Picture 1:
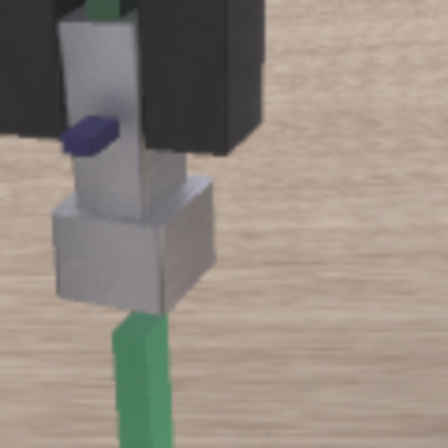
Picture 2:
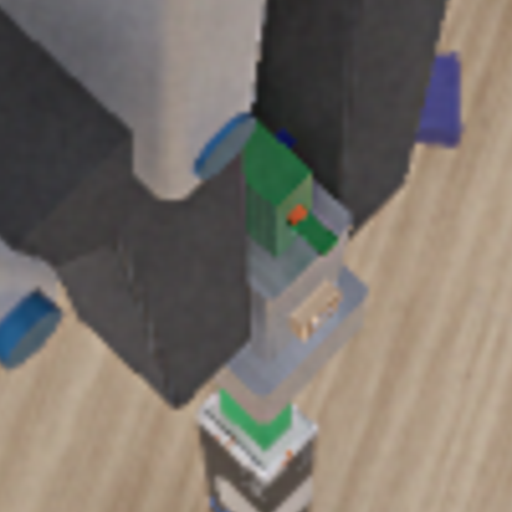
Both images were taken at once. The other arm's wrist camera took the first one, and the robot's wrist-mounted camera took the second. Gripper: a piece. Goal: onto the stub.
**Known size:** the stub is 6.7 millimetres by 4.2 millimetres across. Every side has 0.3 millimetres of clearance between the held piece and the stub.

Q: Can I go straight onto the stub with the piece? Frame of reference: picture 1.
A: Yes. It's lined up and straight, so guide it straight on.

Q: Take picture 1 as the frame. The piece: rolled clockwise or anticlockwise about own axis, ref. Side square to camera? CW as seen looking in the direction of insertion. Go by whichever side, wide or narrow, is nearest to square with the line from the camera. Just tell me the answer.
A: clockwise

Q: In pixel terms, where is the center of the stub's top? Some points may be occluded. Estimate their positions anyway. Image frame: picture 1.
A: (139, 323)

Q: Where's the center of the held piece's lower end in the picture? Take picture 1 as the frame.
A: (137, 280)

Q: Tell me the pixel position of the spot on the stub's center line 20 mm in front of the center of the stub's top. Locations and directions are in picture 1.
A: (130, 166)

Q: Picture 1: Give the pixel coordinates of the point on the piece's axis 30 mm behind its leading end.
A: (123, 36)

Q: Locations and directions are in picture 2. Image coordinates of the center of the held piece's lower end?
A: (252, 315)

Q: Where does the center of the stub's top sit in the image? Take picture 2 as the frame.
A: (252, 331)

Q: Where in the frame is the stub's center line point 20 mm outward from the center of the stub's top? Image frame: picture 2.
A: (250, 270)

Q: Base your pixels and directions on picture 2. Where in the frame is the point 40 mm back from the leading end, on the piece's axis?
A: (246, 171)

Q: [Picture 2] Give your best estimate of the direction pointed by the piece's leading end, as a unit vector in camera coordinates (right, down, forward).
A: [0.00, 0.16, 0.99]

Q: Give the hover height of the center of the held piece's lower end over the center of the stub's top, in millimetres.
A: 5.6 mm

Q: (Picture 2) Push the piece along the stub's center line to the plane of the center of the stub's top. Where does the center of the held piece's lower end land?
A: (252, 331)

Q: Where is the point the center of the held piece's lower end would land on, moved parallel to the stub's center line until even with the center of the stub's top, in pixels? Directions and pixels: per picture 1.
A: (139, 323)
